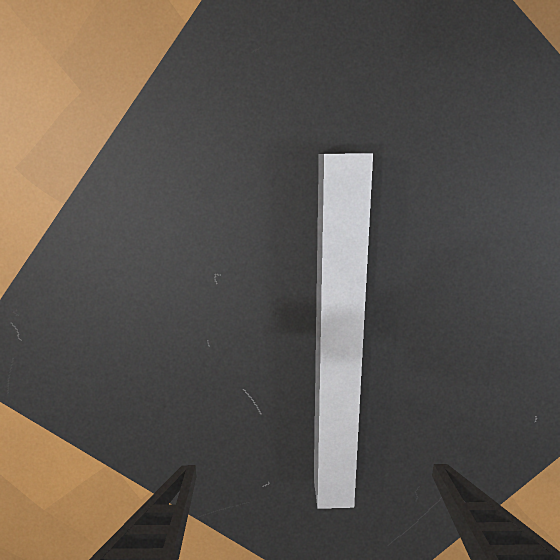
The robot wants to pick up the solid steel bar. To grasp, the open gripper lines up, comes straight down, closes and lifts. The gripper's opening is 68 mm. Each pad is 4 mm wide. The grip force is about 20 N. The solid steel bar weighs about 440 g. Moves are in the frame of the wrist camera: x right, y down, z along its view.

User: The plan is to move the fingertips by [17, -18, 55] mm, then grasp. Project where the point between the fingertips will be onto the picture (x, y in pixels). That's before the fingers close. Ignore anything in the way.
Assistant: [344, 367]

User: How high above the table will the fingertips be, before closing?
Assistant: 24 mm

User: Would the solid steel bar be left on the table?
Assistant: Yes
